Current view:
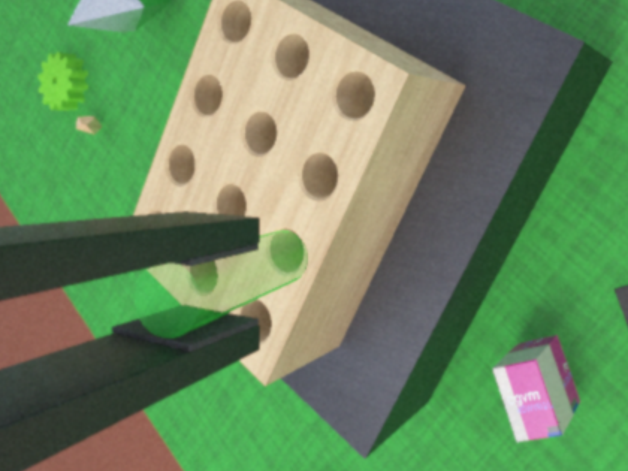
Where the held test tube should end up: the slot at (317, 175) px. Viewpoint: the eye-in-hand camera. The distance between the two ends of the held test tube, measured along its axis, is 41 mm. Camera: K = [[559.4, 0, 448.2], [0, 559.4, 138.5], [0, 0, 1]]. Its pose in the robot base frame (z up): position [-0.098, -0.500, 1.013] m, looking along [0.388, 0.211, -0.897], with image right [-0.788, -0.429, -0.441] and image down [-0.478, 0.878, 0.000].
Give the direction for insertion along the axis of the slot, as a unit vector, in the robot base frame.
[0.00, 0.00, -1.00]
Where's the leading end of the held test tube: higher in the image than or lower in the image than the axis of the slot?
Lower
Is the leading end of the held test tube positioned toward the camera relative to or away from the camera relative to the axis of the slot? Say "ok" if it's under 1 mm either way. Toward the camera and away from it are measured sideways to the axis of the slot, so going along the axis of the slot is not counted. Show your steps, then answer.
Tip at (285, 256), slot at (317, 175)
Gap along the axis ≈ 59.4 mm
Pushed straight in, it lands at (408, 223)
Its miss has a component of 81.8 px toward the camera
Scale that way ≈ 2.32 px/mm
Offset = 81.8 / 2.32 = 35.3 mm
=> Toward
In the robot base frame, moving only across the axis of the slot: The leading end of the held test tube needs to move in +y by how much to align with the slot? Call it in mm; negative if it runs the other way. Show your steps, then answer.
Move down in the image ≈ -21.9 mm, along [-0.63, 0.78, 0.00]
Move away from the camera ≈ 35.2 mm, along [0.78, 0.63, 0.00]
y: -21.9 × 0.78 + 35.2 × 0.63 = 5.1 mm
=> 5.1
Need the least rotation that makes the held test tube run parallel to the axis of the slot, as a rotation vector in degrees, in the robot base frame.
[-8, 11, 0]
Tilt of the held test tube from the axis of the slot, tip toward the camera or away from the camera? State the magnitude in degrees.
14° away
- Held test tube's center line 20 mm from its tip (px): (237, 273)
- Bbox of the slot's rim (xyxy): [300, 152, 336, 198]
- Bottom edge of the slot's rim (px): (321, 198)
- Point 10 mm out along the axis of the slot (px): (299, 177)
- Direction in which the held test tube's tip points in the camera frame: [0.22, 0.02, 0.98]
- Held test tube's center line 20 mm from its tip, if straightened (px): (219, 274)
